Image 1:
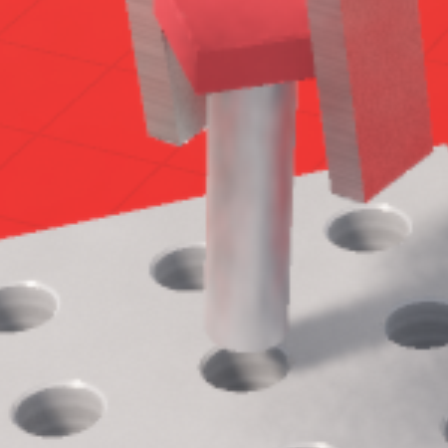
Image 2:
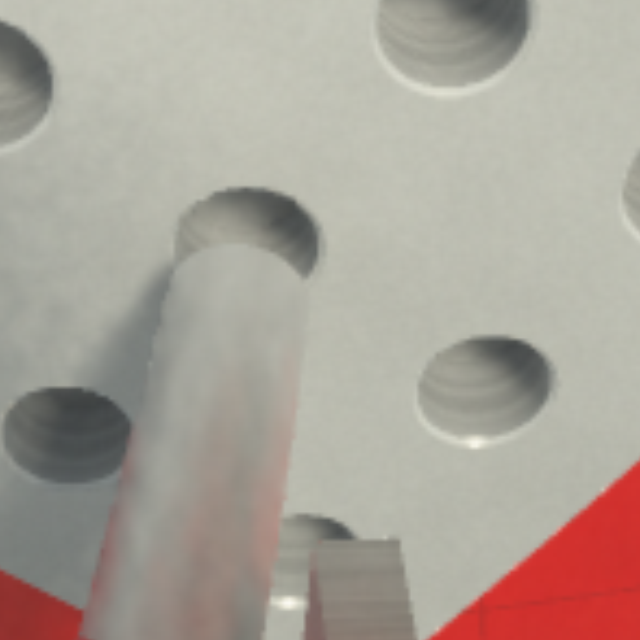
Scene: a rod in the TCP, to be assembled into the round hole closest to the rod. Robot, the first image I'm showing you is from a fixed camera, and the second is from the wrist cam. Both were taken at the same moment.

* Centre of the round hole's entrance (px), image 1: [246, 364]
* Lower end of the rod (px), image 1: [246, 326]
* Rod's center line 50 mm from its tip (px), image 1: [253, 55]
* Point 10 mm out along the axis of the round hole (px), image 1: [241, 311]
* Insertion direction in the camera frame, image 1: [-0.04, 0.81, 0.58]
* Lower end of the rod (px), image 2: [238, 302]
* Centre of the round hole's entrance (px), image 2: [246, 251]
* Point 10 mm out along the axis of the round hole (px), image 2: [247, 320]
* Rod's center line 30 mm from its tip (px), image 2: [189, 551]
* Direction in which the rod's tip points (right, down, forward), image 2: [0.18, -0.43, 0.88]
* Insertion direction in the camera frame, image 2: [0.05, -0.43, 0.90]
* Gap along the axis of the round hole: 8 mm
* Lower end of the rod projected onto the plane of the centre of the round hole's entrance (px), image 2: [237, 251]
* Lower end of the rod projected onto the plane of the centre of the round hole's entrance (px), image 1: [250, 366]

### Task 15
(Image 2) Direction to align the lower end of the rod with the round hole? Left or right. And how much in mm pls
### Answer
Right, 1 mm

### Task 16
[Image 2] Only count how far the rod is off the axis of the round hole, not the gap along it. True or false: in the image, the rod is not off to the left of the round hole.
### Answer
False

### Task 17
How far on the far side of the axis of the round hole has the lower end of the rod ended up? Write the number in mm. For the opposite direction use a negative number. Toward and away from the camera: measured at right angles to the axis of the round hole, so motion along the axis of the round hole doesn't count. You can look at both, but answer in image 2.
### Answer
0

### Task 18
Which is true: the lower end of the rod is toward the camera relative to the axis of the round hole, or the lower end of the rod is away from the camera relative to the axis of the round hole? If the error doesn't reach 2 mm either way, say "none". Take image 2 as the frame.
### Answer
none

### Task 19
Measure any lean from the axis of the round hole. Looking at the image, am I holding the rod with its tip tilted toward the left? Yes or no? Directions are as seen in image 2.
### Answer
No

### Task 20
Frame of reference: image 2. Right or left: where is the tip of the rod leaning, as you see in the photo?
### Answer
right
